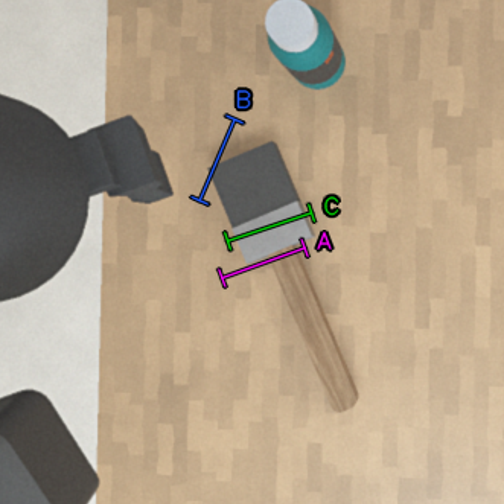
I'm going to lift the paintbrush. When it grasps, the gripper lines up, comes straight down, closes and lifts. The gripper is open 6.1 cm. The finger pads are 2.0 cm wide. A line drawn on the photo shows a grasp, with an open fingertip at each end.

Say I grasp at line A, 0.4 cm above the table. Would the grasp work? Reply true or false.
false
